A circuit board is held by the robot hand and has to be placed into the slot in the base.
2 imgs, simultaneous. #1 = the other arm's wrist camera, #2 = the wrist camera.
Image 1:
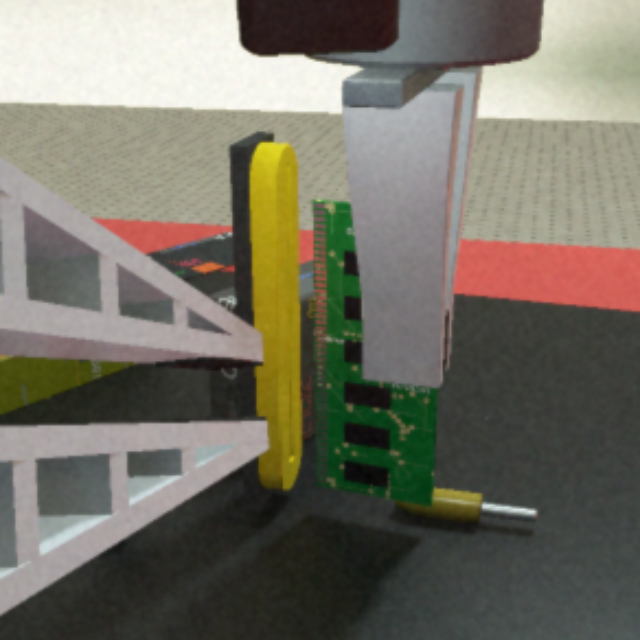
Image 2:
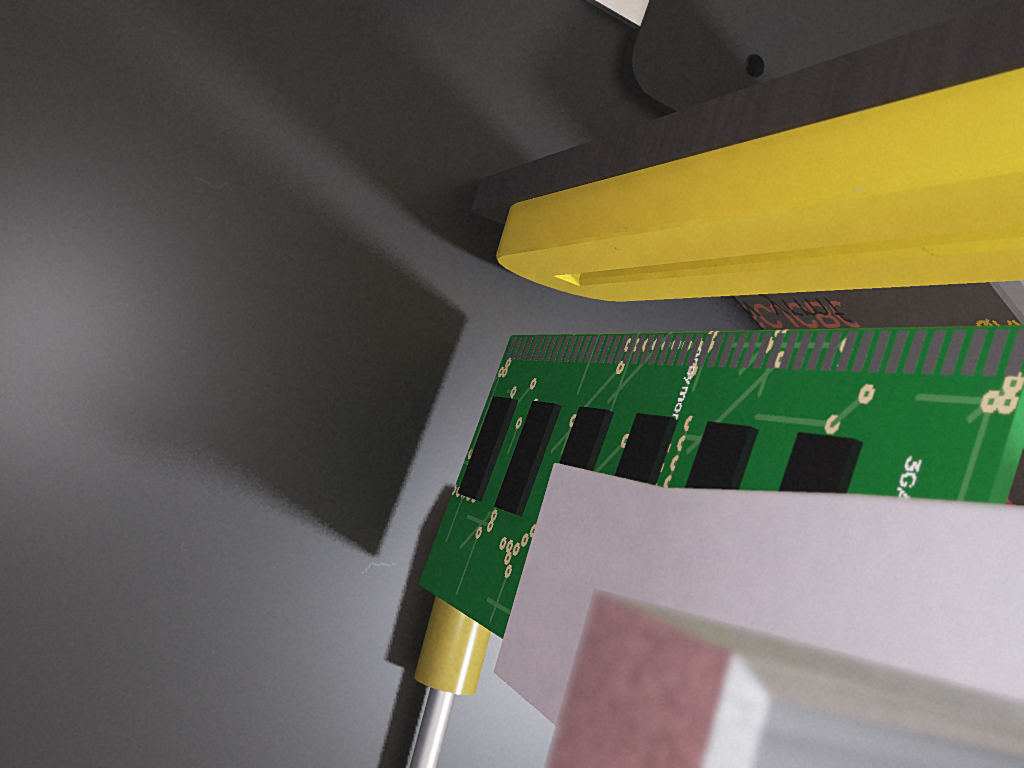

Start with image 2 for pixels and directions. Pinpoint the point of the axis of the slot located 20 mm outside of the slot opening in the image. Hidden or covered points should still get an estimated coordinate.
(724, 442)

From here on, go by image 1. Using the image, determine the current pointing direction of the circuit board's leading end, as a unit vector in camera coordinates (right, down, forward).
[-0.93, -0.15, 0.33]

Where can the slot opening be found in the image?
(290, 322)

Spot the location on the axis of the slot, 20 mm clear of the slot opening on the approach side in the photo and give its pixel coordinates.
(352, 329)

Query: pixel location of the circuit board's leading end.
(315, 351)

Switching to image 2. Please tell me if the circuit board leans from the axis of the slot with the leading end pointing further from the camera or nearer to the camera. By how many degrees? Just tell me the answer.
Further, 2°

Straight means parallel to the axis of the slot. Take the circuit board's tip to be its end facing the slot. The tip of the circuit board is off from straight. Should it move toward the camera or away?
toward

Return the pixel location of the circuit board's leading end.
(685, 333)

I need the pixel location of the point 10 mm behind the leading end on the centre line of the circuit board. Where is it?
(655, 419)

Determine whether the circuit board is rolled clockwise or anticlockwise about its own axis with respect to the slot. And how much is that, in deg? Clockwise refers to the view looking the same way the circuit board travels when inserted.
Anticlockwise, 1°

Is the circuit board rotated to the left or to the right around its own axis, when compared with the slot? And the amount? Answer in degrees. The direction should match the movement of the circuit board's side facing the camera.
Left, 1°

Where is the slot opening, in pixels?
(775, 260)

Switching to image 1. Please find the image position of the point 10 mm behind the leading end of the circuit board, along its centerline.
(346, 356)

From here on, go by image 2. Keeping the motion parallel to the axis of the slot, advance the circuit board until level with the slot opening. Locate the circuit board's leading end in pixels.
(708, 253)

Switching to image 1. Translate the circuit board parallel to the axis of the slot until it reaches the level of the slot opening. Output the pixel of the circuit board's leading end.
(287, 348)

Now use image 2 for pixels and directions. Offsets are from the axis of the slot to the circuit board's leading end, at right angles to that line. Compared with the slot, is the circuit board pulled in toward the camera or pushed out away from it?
Pushed out

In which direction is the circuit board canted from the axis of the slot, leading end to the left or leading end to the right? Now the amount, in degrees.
Right, 3°

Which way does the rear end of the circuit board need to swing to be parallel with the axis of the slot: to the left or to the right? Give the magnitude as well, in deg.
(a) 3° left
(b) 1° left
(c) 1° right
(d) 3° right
d

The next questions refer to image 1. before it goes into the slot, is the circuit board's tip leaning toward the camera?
no

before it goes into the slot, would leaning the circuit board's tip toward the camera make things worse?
no
